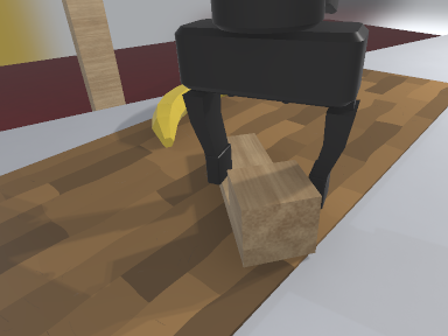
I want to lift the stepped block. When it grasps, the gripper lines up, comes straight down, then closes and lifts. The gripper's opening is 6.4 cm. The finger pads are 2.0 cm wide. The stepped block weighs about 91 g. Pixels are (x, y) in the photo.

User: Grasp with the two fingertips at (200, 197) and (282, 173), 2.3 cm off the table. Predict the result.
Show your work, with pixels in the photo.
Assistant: Way in: clear.
The fingers overlap it by 2.1 cm from their tips.
They meet a corner or a slope.
That's too steep for friction to hold.
Answer: It slips out as the fingers close.
